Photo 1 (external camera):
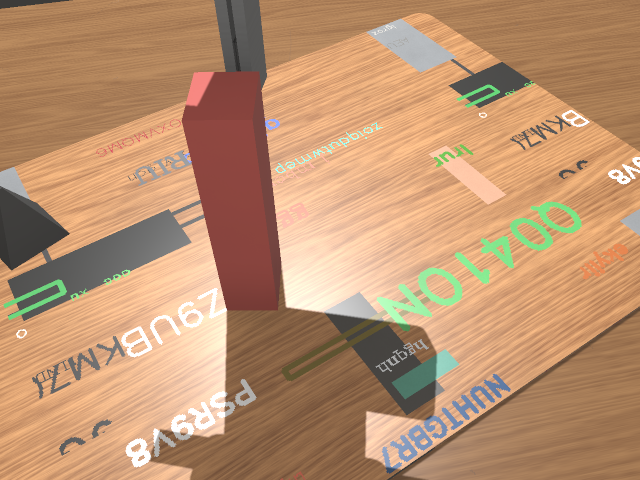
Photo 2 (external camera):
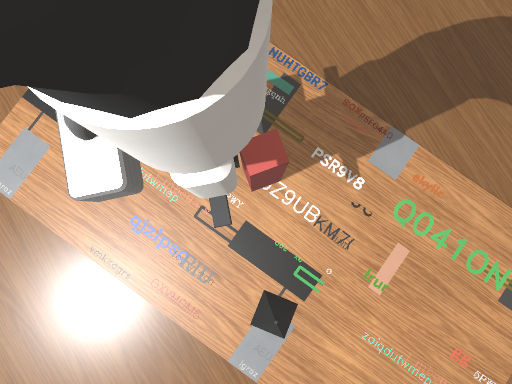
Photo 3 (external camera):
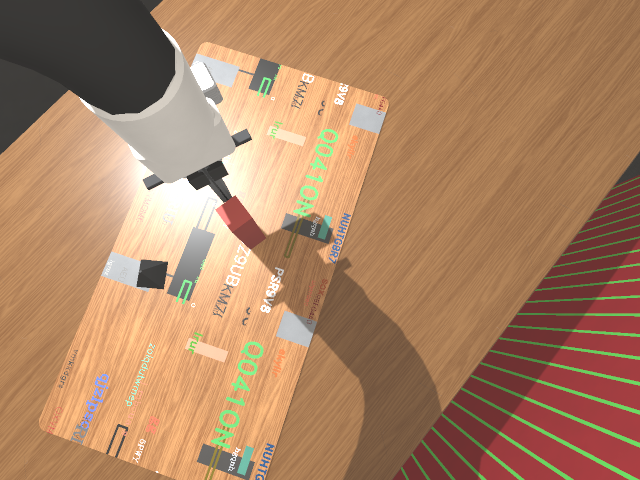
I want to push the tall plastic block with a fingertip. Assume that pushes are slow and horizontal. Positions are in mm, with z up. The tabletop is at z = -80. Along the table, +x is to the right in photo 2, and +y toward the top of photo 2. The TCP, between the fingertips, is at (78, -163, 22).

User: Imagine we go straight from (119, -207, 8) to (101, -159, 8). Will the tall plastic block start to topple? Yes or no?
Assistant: Yes
